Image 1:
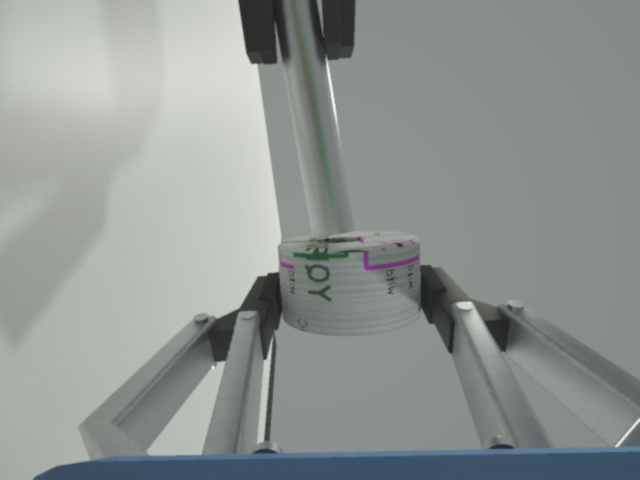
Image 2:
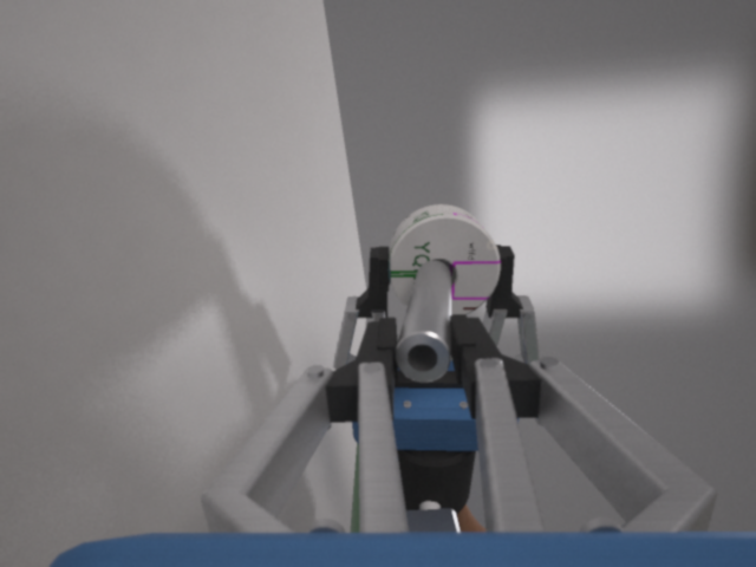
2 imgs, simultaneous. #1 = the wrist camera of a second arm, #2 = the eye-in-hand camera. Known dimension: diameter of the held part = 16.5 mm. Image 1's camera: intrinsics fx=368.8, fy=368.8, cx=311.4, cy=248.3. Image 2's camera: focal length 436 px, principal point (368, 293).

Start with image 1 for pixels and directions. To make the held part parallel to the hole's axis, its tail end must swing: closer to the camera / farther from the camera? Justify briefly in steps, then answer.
Tip at (333, 234)
50 mm back along its center line: (311, 102)
If it were straight, that would be at (326, 97)
The difference has a component of 1.9 px farther from the camera
At about 0.71 px/mm, that's 1.9 / 0.71 = 2.7 mm
Its tail end leans asin(2.7 / 50) = 3° that way, so its tip points closer to the camera
Final answer: Closer

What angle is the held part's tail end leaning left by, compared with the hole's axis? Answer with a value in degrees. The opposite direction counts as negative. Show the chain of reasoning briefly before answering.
Tip at (333, 234)
50 mm back along its center line: (311, 102)
If it were straight, that would be at (326, 97)
The difference has a component of 15.6 px left
At about 2.71 px/mm, that's 15.6 / 2.71 = 5.8 mm
Its tail end leans asin(5.8 / 50) = 7° that way, so its tip points right
Final answer: 7

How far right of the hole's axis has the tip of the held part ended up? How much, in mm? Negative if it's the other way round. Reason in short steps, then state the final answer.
Tip at (333, 234), hole at (341, 239)
Gap along the axis ≈ 2.2 mm
Pushed straight in, it lands at (334, 239)
Its miss has a component of 7.4 px left
Scale that way ≈ 2.62 px/mm
Offset = 7.4 / 2.62 = 2.8 mm
Final answer: -2.8

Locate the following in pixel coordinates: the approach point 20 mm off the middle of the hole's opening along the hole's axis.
(338, 186)

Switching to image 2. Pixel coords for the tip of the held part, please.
(433, 277)

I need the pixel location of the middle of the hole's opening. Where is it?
(439, 276)

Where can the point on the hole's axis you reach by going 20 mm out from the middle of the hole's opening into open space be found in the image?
(443, 290)

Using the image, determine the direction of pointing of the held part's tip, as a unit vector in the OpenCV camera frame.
[0.18, -0.30, 0.94]

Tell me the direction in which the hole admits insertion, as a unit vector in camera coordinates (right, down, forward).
[0.06, -0.36, 0.93]

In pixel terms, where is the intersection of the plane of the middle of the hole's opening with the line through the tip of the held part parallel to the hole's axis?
(433, 275)

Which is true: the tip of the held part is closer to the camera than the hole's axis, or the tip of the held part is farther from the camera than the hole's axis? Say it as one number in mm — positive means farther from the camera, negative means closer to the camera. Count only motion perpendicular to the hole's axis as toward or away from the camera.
-1.2
